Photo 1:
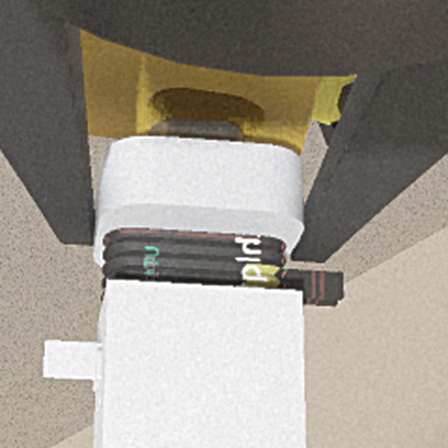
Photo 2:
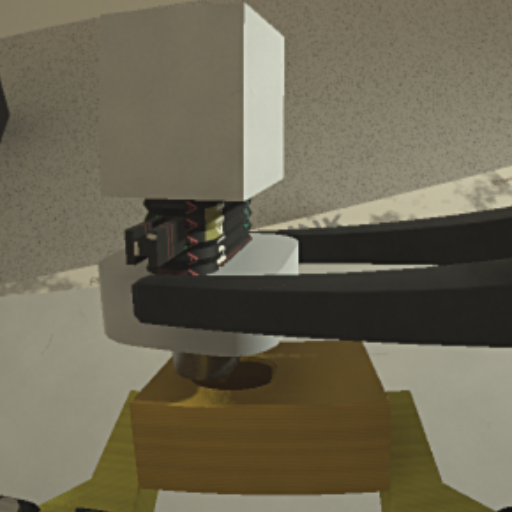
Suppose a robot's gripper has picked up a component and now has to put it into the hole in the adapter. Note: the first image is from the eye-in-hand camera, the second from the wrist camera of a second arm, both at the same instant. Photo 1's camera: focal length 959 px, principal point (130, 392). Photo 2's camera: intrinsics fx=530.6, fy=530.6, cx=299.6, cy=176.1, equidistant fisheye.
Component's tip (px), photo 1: (195, 134)
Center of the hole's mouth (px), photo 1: (207, 114)
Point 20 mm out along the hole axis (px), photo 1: (187, 220)
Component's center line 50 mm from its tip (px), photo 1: (193, 409)
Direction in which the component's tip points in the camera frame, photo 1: [0.02, -0.97, 0.25]
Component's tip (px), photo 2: (209, 360)
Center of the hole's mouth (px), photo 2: (235, 371)
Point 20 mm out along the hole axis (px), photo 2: (231, 263)
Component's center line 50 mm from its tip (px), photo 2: (202, 85)
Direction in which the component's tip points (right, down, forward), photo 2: [0.00, 0.99, 0.10]
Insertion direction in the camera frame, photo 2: [0.02, 1.00, -0.06]
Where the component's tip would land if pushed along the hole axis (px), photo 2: (210, 368)
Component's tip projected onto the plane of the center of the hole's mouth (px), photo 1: (196, 126)

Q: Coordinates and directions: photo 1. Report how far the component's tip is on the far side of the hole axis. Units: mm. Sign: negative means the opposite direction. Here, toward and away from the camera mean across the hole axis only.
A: 5

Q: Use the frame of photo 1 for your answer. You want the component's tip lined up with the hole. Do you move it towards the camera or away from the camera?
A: Towards

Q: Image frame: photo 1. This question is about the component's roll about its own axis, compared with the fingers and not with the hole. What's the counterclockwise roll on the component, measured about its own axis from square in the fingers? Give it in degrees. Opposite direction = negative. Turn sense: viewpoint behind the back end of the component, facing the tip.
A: -6

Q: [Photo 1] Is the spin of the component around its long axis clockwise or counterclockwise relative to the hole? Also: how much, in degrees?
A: Clockwise, 8°

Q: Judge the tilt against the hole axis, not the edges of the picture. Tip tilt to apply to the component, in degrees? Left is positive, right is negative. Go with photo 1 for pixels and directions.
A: -9°

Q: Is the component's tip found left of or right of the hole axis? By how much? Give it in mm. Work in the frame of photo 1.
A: Left, 1 mm

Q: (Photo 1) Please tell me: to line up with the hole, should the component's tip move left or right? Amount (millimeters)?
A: Right, 1 mm

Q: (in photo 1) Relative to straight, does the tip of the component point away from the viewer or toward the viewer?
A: away

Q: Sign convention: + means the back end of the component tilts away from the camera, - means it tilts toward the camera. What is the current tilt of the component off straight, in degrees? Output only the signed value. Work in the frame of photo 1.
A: -2
